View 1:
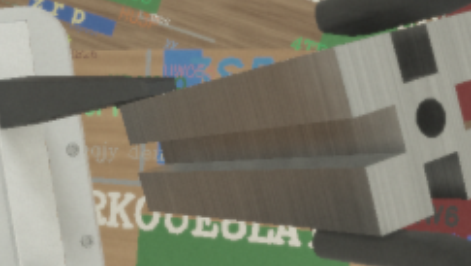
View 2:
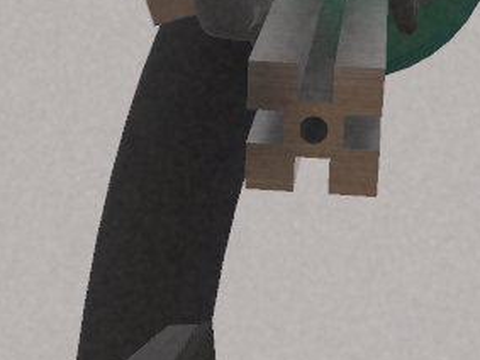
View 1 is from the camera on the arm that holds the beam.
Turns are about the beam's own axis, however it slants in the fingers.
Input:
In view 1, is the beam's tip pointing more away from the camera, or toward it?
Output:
away
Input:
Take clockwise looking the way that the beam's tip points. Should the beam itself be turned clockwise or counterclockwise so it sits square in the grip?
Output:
clockwise
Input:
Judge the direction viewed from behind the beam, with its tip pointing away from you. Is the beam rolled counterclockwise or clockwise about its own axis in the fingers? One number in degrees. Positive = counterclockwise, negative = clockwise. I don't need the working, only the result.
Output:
+18
